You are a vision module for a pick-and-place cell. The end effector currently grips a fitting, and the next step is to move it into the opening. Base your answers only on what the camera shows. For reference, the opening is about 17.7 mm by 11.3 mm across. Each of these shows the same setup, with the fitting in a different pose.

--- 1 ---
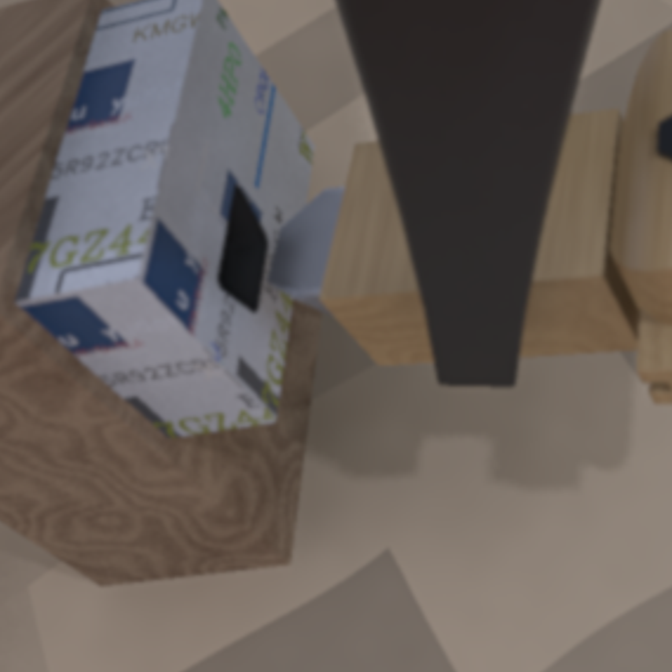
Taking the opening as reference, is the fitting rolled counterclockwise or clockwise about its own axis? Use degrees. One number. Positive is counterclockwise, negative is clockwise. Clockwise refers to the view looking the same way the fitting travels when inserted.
2
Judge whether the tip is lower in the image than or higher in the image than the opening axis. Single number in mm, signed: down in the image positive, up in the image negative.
2
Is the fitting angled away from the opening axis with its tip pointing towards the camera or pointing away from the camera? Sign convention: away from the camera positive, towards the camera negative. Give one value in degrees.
6
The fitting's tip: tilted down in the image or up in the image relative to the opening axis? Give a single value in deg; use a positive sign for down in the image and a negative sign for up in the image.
-4
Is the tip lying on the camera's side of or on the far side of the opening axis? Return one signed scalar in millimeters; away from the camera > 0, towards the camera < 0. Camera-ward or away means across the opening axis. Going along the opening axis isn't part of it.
4

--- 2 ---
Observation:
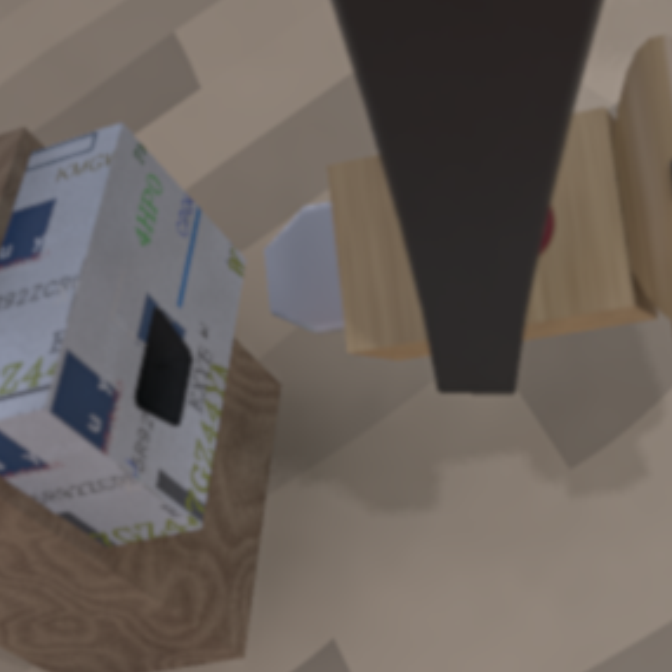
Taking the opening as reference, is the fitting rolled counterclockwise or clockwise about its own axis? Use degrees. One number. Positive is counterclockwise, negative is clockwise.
30
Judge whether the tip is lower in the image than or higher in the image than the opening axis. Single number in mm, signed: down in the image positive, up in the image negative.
-8
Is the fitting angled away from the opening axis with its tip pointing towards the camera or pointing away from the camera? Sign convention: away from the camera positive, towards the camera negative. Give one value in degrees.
-2
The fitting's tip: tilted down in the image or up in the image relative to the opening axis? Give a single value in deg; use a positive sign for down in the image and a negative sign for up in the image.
-4
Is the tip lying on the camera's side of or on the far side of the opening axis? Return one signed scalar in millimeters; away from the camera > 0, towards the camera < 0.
-5

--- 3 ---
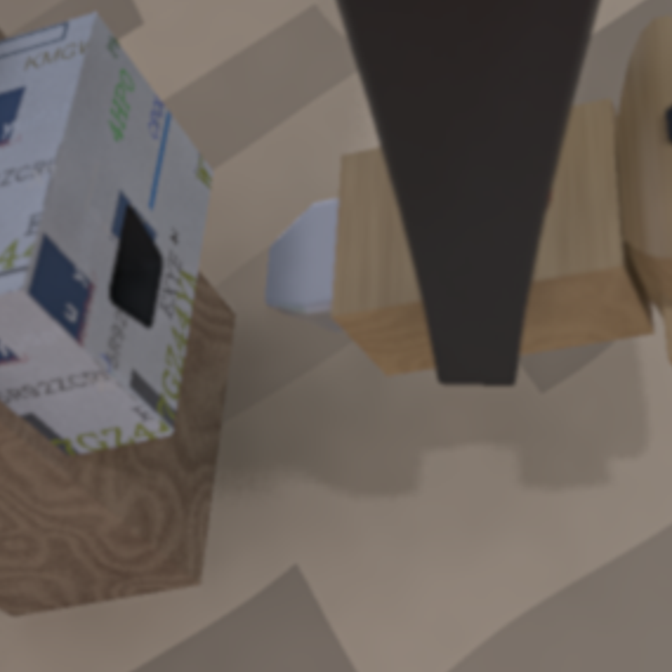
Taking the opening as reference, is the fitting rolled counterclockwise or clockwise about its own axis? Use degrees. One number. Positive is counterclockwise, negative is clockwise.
7
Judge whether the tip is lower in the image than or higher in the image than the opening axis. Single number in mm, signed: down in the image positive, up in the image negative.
6
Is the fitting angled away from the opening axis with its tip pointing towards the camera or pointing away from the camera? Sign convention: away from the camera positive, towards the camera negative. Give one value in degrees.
3
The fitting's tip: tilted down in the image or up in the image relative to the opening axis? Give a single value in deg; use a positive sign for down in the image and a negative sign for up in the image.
-2

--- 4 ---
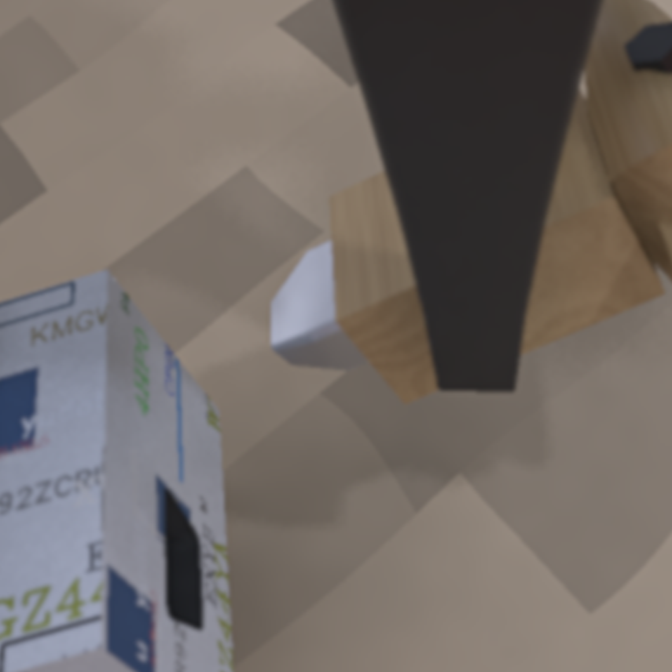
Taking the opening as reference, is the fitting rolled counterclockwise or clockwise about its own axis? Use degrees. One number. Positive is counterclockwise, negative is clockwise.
-9
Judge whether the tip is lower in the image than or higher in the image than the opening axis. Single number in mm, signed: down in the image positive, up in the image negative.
-25
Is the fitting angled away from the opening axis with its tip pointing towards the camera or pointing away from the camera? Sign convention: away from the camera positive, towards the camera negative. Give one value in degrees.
9
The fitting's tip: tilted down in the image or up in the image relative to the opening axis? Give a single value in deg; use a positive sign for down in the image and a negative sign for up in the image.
6
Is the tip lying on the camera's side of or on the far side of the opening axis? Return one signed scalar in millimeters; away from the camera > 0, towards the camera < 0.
14

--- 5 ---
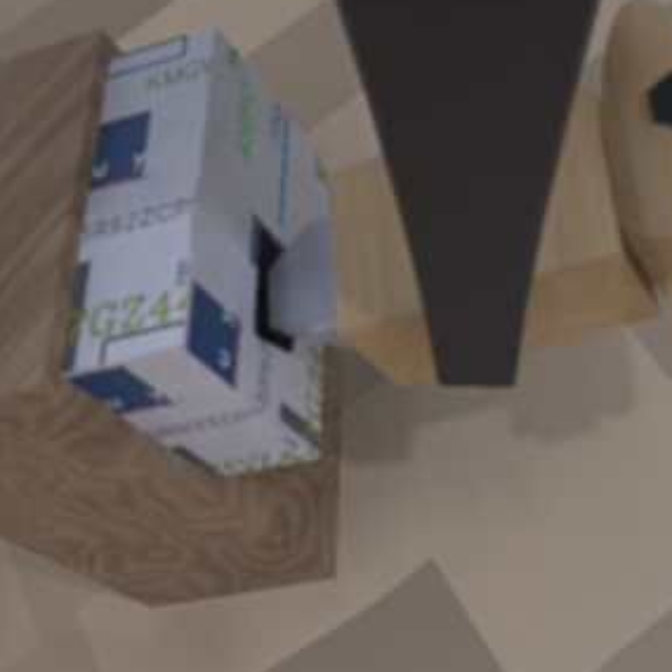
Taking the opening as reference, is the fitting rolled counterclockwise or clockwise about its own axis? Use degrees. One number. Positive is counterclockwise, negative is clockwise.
2
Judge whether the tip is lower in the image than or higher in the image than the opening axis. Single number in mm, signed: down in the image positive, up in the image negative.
1
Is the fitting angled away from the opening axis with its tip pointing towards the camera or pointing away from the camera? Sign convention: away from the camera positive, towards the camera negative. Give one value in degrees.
0
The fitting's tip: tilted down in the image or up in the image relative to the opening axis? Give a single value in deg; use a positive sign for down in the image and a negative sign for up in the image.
3
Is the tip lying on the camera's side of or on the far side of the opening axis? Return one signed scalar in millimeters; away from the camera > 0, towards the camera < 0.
-1

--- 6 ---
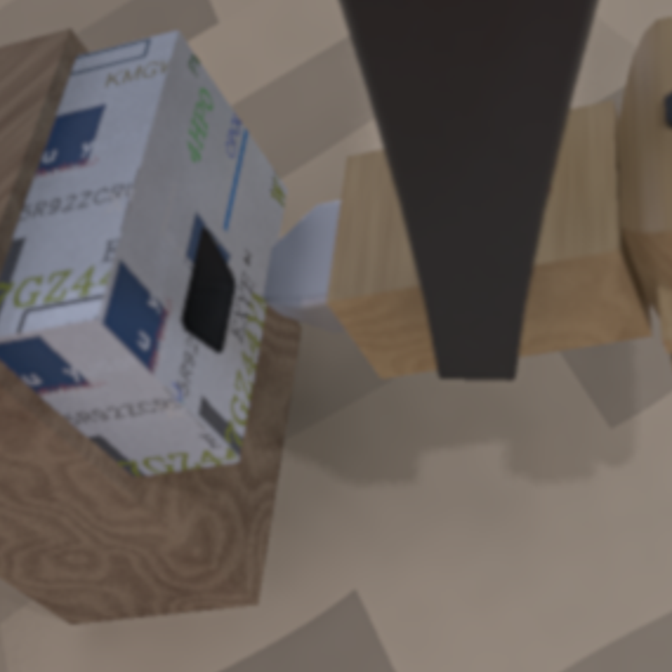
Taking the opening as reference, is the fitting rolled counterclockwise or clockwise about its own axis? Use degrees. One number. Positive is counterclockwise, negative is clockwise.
0
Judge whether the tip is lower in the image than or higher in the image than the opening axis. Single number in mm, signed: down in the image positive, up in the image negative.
0
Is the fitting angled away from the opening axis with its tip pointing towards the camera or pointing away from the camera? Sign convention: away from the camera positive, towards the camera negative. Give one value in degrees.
0
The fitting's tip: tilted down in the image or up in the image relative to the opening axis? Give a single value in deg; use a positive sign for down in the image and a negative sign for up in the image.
0
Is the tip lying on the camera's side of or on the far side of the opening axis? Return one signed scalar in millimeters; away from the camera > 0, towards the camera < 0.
0

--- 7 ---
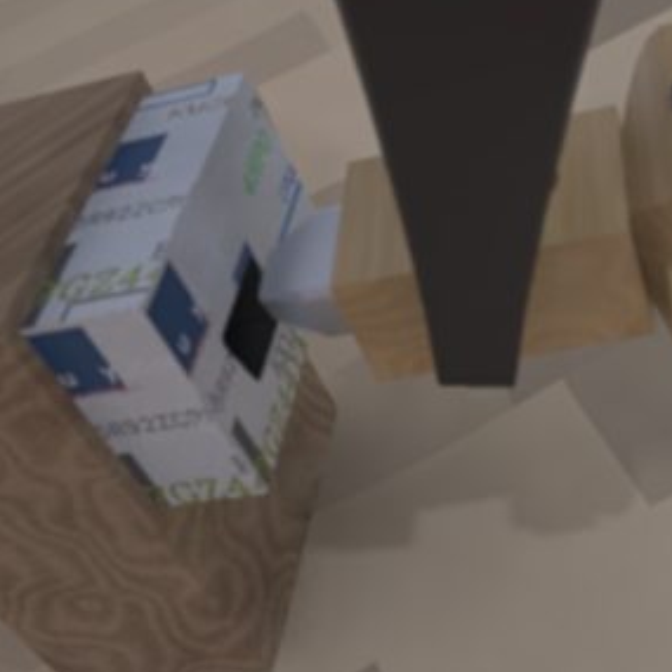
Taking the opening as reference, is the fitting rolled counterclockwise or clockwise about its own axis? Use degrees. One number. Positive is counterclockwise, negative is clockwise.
3
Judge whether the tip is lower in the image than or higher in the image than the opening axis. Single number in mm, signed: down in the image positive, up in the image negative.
-4
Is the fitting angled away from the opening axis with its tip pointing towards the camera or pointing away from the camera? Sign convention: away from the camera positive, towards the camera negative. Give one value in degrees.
-5
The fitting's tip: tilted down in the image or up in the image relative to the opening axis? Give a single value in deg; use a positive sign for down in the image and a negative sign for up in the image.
1
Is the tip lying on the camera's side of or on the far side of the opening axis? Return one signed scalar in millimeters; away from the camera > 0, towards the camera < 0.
-3

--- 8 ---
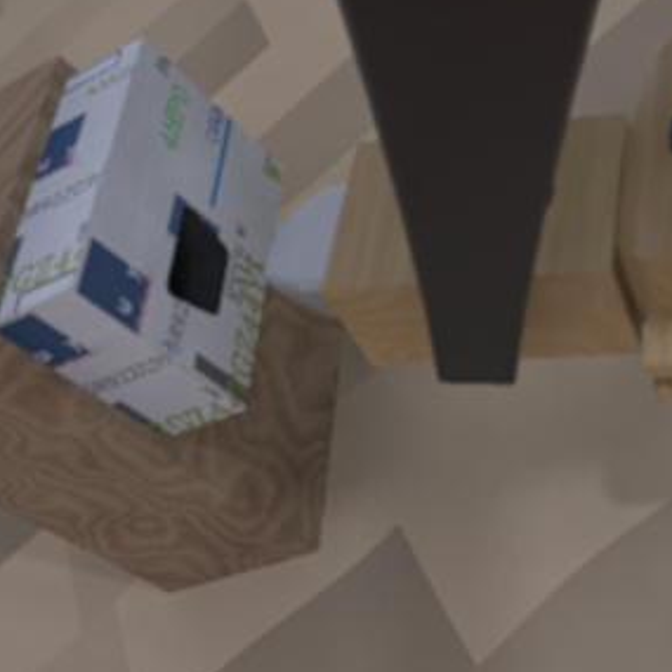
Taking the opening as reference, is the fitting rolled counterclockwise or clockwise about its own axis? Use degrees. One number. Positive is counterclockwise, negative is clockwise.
0
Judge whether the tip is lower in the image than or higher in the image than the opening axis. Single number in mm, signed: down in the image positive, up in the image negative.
4
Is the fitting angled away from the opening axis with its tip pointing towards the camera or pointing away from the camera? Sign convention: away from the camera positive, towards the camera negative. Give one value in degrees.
-4
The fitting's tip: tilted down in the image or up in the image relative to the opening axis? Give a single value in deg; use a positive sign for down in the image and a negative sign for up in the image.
-16
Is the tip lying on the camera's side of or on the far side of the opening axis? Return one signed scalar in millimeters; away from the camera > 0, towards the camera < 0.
-12
